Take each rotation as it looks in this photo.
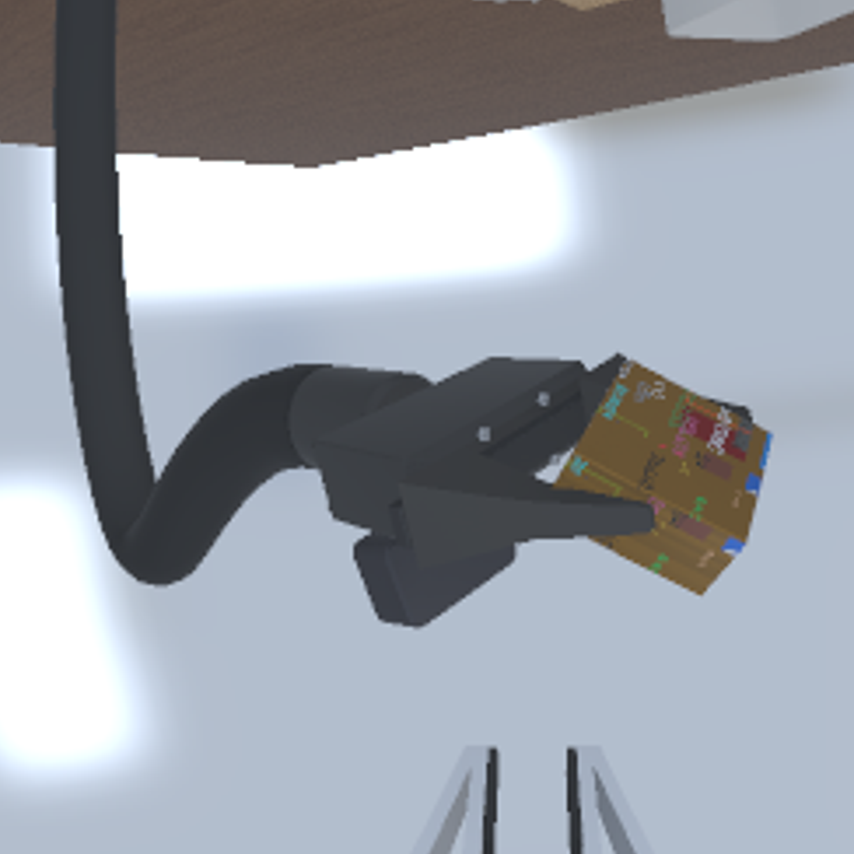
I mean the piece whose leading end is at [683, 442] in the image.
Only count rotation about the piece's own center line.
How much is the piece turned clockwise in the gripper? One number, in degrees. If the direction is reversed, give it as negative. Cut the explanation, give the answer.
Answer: -17
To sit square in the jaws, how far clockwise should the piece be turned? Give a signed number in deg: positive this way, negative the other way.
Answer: 17
